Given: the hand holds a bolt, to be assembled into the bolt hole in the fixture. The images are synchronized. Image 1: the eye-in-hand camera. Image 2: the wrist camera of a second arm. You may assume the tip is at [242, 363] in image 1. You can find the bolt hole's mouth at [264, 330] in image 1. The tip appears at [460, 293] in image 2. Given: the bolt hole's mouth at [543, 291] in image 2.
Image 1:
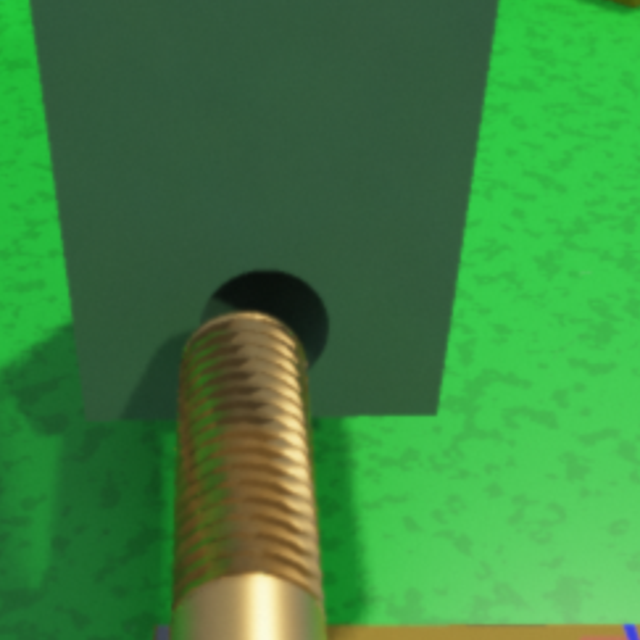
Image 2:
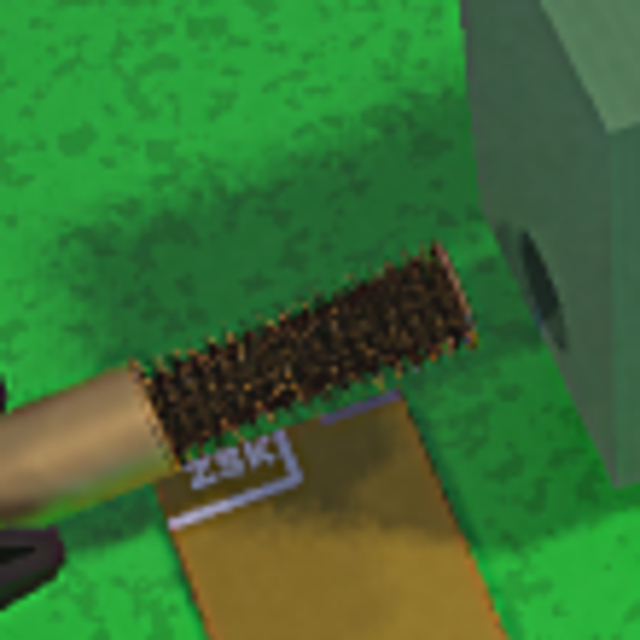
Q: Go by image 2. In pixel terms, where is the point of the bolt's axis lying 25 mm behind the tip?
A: [285, 363]

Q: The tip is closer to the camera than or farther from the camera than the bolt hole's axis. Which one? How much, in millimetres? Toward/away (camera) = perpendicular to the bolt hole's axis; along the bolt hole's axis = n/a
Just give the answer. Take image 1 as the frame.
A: 2.0 mm closer

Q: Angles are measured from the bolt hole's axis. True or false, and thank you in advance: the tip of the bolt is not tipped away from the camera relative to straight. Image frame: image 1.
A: True

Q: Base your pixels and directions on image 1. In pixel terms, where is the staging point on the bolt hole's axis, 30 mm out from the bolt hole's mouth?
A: [271, 473]

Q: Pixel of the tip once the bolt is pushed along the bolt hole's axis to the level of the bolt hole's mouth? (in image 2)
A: [534, 266]

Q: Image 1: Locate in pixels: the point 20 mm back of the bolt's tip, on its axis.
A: [244, 472]

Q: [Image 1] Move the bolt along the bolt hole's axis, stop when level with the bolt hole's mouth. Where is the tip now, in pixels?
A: [241, 317]

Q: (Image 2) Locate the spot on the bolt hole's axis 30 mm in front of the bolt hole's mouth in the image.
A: [333, 368]

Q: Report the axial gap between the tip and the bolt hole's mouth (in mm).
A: 10.7
